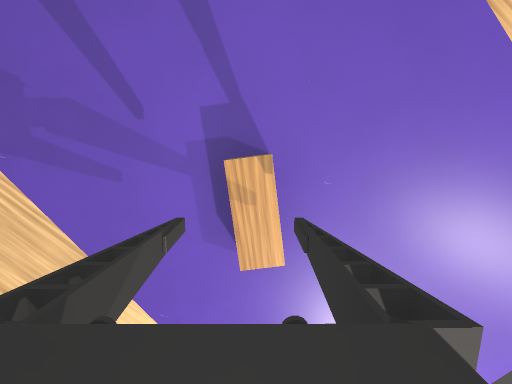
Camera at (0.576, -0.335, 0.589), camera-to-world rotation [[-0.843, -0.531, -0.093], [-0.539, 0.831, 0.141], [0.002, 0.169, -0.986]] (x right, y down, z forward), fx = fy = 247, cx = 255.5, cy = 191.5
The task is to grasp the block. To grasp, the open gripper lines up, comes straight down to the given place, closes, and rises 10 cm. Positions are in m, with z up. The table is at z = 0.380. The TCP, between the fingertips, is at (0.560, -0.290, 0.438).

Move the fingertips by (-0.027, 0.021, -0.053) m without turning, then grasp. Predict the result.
It's held firmly, and lifts cleanly.
